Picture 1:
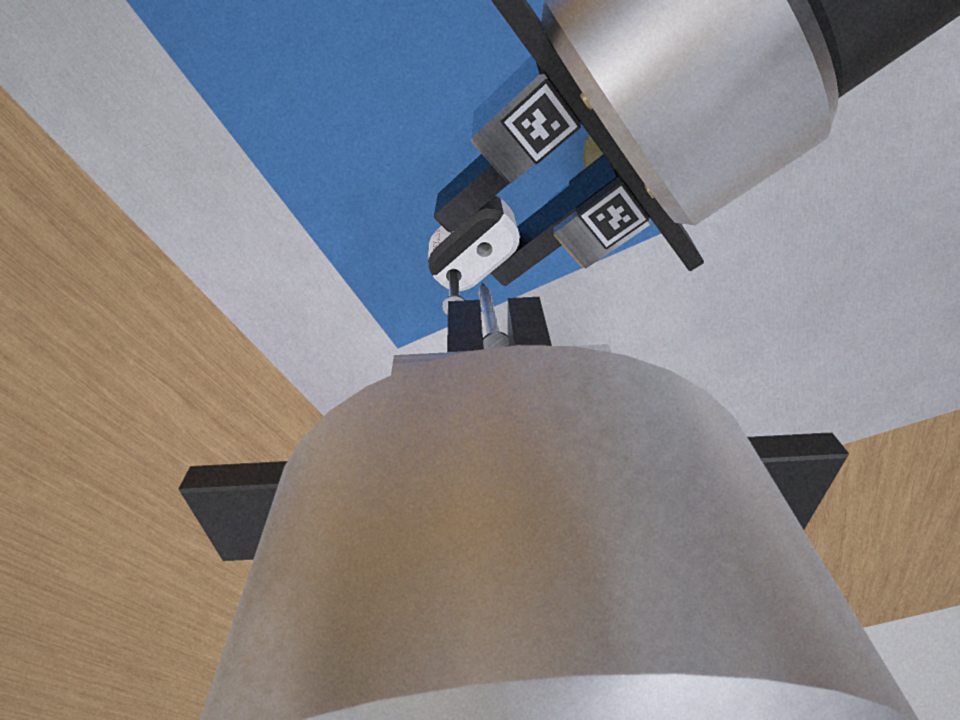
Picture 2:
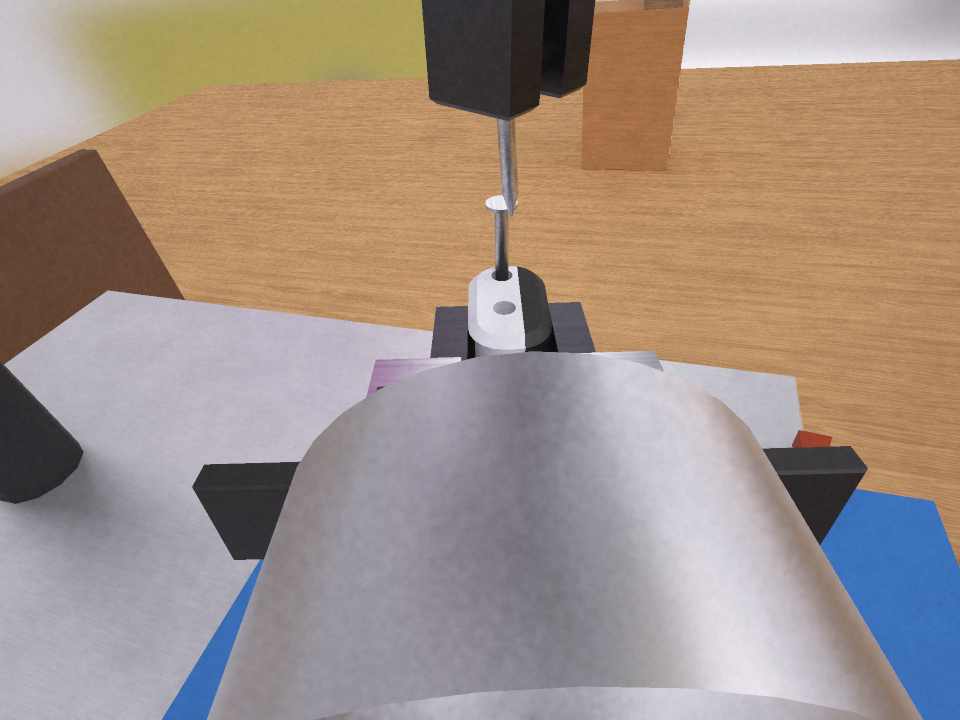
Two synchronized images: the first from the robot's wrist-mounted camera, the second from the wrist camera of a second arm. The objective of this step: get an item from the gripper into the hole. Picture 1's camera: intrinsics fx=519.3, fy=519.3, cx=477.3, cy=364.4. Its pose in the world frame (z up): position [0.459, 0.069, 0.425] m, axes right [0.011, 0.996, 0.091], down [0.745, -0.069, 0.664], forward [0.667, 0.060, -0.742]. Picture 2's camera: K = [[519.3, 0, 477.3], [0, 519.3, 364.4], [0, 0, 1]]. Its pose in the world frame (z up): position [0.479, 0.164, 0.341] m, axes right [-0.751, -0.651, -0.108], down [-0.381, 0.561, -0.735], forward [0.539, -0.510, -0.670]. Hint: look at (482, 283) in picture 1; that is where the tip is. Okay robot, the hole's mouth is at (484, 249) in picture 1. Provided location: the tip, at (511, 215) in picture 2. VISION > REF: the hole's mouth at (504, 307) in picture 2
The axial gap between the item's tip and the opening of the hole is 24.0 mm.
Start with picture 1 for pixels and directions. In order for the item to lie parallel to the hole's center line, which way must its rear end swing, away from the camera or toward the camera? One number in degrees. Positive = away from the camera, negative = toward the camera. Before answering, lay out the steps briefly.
If it were straight, the item would be seen about 30° from end-on
It's seen about 32° from end-on
Its rear end leans 32 - 30 = 2° away from the camera, so its tip points toward the camera
Answer: -2

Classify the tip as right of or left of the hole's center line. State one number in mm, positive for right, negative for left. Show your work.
Tip at (482, 283), hole at (484, 249)
Gap along the axis ≈ 24.0 mm
Pushed straight in, it lands at (478, 248)
Its miss has a component of 5.9 px left
Scale that way ≈ 2.88 px/mm
Offset = 5.9 / 2.88 = 2.0 mm
Answer: -2.0

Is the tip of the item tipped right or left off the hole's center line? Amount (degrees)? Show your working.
Tip at (482, 283)
30 mm back along its center line: (495, 342)
If it were straight, that would be at (488, 339)
The difference has a component of 6.4 px right
At about 3.76 px/mm, that's 6.4 / 3.76 = 1.7 mm
Its rear end leans asin(1.7 / 30) = 3° that way, so its tip points left
Answer: left, 3°

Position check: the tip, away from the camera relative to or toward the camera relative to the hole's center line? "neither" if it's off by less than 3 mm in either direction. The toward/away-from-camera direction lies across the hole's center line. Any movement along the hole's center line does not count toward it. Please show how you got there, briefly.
Picture 1: tip at (482, 283), hole at (484, 249)
Picture 2: tip at (511, 215), hole at (504, 307)
Let g be the gap along the axis, d the offset away from picture 1's camera, and s the offset to the right in picture 1
s ≈ -2.1 mm
In picture 1 it looks 10.0 mm out along the axis: 0.44 g + 0.9 d + 0.01 s = 10.0
In picture 2 it looks 20.1 mm out along the axis: 0.8 g + 0.33 d - 0.5 s = 20.1
Solving: g = 24.1 mm, d = -0.6 mm
Answer: neither
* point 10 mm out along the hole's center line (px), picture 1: (486, 263)
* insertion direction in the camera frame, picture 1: [-0.05, -0.62, 0.78]
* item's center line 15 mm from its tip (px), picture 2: (507, 147)
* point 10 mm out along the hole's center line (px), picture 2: (504, 273)
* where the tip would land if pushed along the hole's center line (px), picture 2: (511, 304)

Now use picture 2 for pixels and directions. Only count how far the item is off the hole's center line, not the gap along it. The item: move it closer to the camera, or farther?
Closer

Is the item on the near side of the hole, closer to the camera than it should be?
No
